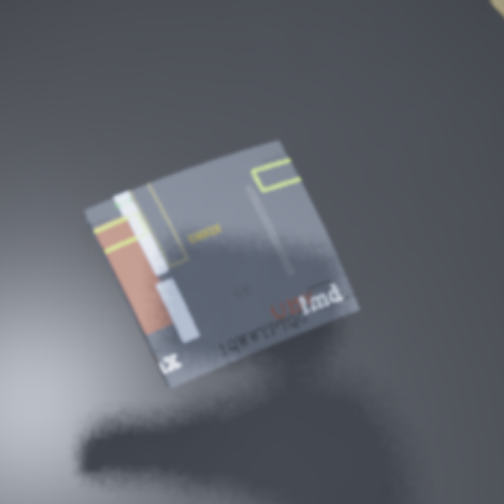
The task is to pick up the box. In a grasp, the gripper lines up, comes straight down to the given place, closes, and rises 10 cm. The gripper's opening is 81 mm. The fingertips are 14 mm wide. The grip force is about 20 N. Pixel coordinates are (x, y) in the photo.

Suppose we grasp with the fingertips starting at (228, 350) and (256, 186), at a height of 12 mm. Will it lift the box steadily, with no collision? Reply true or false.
false
